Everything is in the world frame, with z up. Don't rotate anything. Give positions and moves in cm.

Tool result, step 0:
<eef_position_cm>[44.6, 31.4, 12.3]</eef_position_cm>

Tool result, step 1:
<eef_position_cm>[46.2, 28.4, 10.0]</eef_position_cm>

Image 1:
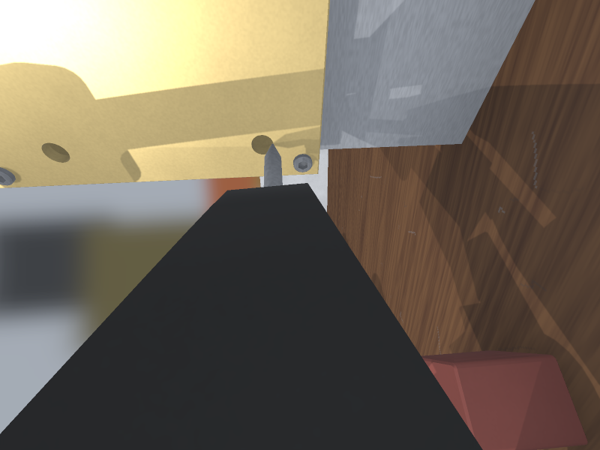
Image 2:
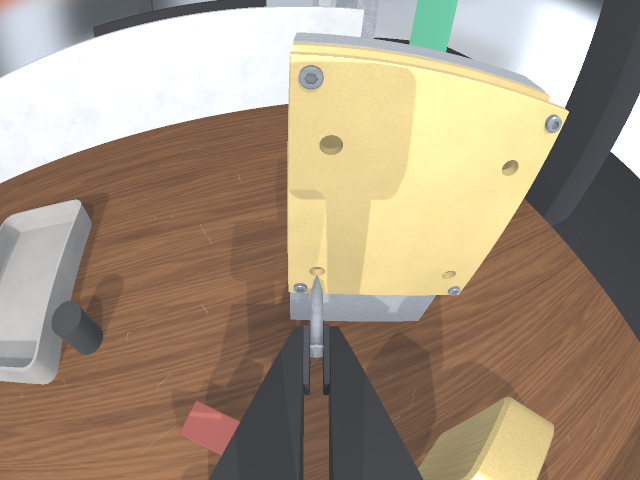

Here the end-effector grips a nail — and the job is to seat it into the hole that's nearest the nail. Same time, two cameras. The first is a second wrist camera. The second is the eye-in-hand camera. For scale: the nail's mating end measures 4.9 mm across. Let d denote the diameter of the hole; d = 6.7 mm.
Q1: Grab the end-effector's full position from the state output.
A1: [46.2, 28.4, 10.0]

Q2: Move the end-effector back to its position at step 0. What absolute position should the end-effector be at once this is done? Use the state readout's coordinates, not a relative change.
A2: [44.6, 31.4, 12.3]
